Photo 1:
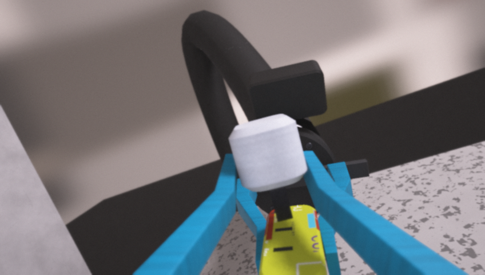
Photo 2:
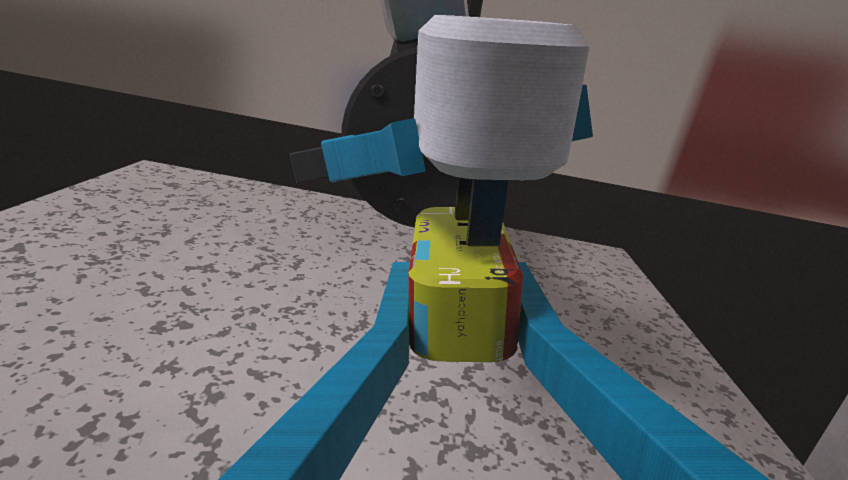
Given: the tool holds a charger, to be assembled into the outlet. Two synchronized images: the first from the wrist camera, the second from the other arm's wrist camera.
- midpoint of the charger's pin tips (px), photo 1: [283, 213]
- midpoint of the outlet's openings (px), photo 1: [283, 238]
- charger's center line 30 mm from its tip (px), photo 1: [265, 144]
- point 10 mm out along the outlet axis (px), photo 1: [278, 215]
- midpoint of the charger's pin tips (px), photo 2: [475, 231]
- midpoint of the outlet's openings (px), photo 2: [473, 233]
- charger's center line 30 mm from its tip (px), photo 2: [492, 79]
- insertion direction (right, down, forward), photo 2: [0.00, 0.94, 0.35]
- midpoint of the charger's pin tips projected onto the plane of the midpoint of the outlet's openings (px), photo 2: [474, 251]
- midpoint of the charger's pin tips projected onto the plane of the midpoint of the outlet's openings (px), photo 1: [285, 222]

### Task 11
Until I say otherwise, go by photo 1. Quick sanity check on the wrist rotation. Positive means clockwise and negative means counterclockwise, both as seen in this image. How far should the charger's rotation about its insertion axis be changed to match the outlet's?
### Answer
9°

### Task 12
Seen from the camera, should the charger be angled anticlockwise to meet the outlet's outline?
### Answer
No

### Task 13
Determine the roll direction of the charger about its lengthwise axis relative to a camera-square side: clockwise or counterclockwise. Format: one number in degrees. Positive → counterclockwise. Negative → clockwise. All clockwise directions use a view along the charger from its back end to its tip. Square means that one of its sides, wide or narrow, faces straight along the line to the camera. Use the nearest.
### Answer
0

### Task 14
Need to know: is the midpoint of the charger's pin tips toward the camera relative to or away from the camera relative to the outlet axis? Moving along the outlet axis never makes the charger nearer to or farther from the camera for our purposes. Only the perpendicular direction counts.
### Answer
away

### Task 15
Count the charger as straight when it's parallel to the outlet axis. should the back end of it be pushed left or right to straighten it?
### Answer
right

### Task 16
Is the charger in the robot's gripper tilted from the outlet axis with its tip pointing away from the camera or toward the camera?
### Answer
toward

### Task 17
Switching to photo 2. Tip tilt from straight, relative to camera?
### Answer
5° away from the camera.

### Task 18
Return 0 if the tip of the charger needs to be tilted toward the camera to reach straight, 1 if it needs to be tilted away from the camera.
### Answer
0
